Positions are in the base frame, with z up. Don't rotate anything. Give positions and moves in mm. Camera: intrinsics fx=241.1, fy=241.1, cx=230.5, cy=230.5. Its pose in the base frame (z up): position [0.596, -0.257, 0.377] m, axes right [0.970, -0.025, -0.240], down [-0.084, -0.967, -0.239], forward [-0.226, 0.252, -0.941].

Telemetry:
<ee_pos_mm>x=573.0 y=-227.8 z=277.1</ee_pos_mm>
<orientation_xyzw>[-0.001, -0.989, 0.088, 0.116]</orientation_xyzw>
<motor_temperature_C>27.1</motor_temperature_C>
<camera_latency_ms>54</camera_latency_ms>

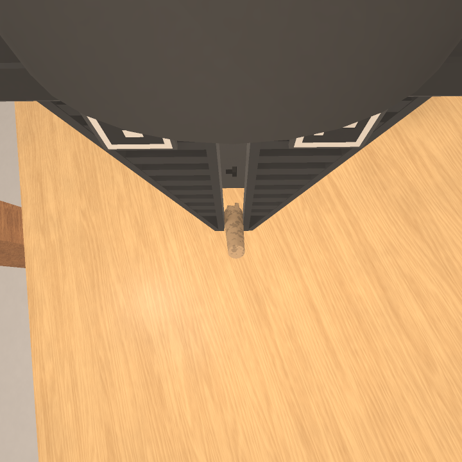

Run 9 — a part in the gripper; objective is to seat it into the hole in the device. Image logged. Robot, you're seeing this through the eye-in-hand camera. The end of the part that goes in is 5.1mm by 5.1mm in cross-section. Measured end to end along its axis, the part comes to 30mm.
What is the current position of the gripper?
x=573.0 y=-227.8 z=277.1
